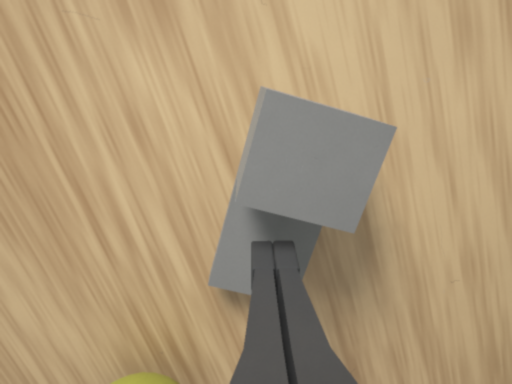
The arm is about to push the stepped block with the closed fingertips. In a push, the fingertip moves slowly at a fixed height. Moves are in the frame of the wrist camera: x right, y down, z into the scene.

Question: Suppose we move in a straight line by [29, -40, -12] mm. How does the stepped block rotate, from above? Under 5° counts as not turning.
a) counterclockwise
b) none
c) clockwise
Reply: a

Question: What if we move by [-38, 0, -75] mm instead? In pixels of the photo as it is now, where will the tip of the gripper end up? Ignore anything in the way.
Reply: [94, 334]
